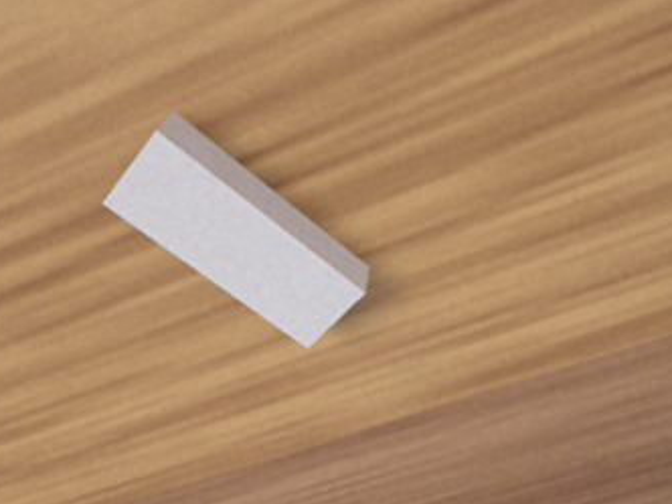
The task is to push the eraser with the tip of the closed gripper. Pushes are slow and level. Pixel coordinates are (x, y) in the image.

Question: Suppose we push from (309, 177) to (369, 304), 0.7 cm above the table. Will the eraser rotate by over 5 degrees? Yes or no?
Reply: Yes
